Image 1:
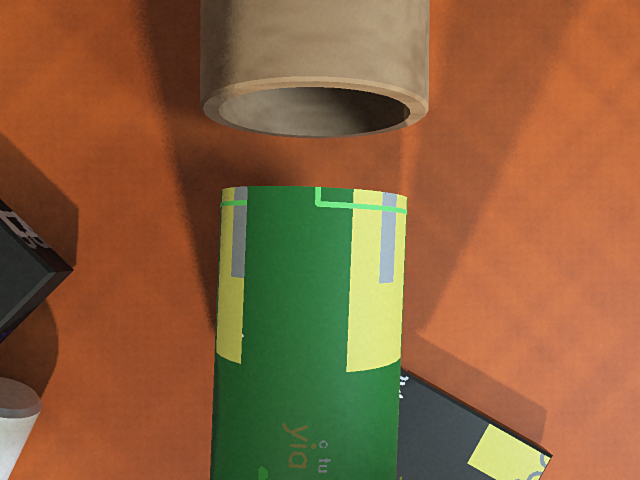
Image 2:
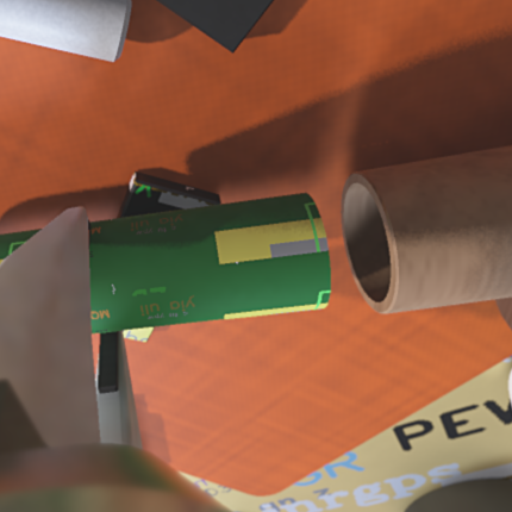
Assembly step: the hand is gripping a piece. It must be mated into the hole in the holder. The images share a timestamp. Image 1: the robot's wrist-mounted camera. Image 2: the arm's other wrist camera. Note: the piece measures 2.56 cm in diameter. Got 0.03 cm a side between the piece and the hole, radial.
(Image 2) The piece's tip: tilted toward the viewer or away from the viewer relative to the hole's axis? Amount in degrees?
0.9 deg away

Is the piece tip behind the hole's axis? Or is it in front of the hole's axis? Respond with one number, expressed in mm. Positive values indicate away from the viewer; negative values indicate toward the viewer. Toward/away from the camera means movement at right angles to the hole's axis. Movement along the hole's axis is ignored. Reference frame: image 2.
0.2

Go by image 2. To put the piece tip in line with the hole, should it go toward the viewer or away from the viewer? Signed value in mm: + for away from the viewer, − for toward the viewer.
-0.2

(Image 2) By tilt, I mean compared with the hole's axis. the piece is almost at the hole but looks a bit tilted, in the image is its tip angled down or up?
its tip is angled down.
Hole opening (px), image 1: (314, 116)
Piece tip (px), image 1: (314, 195)
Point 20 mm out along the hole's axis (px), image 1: (313, 259)
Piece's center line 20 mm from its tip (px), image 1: (308, 339)
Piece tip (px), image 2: (312, 249)
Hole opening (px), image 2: (364, 242)
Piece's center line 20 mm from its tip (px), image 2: (220, 261)
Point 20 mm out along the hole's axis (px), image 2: (271, 256)
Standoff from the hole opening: 11.1 mm
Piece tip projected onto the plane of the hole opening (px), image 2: (364, 242)
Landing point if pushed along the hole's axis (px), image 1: (315, 116)
